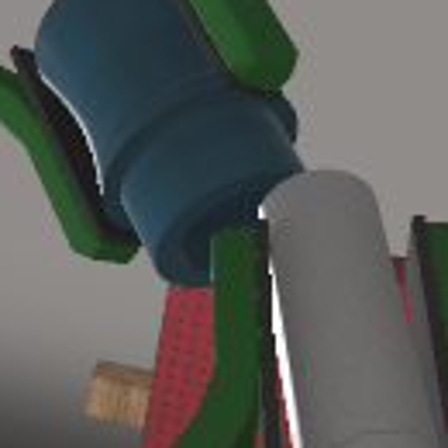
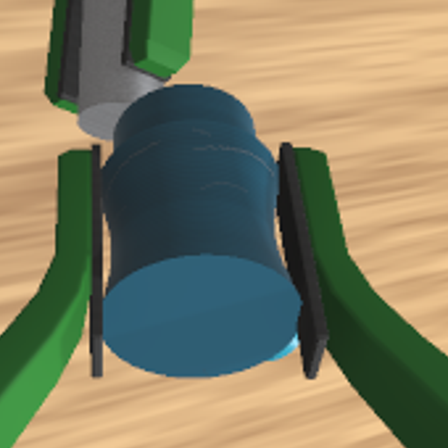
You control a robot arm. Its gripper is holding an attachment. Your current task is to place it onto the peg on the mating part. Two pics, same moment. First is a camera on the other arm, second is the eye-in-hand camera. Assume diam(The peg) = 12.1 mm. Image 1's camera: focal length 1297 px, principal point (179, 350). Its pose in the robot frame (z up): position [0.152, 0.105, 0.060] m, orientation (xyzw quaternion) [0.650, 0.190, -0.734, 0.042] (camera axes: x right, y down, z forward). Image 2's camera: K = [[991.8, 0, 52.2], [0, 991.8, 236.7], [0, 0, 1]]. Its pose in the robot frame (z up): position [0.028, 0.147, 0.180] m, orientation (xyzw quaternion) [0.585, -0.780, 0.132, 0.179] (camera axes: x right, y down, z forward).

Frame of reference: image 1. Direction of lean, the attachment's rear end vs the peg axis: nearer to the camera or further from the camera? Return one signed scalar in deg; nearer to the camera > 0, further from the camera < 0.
14

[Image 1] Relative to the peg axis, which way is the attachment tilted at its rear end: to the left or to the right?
left

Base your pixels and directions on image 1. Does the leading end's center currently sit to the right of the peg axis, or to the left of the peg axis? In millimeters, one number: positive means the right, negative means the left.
-8.4

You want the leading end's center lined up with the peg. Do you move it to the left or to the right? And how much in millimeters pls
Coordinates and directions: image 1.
8.4 mm right

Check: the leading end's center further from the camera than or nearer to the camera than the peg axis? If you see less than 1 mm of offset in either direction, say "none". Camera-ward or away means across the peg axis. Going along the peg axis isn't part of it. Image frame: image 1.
further

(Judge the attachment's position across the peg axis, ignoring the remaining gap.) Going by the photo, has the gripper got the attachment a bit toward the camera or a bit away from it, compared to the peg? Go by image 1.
A bit away from the camera, 3.5 mm.
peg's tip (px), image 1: (317, 215)
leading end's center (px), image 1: (237, 232)
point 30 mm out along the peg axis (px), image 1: (281, 39)
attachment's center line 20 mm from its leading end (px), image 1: (164, 96)
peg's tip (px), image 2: (120, 122)
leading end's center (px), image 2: (183, 137)
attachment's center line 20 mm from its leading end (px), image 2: (193, 249)
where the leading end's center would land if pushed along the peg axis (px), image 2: (183, 113)
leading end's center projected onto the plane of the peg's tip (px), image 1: (240, 255)
